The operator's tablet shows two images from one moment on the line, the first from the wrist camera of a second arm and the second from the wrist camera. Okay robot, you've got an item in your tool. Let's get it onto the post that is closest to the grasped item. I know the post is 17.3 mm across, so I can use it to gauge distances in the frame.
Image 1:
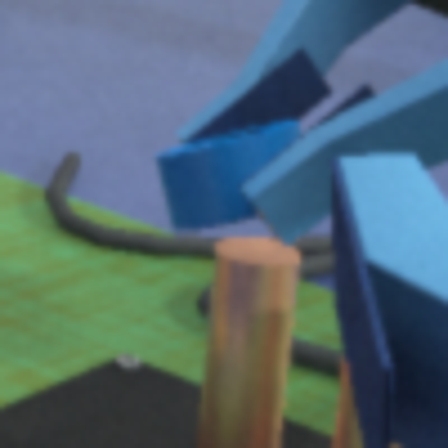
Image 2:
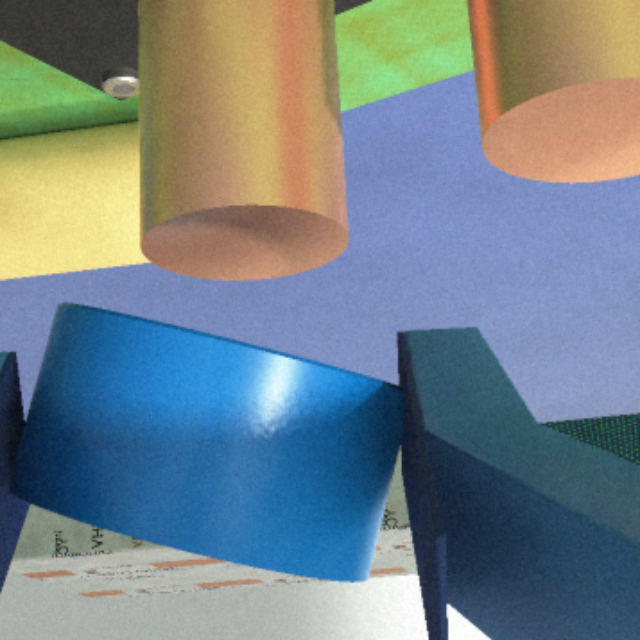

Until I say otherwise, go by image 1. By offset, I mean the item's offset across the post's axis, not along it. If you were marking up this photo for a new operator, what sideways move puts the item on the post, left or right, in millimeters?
Right, 3 mm
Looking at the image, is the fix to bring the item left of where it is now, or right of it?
The fix is to bring it right.
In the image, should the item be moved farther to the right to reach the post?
Yes
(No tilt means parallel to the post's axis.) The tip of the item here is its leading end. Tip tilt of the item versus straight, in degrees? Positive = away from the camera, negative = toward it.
-11°
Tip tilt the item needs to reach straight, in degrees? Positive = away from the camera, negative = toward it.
+11°
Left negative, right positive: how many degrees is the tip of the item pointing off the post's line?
19°
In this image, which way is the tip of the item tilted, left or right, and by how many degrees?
Right, 19 degrees
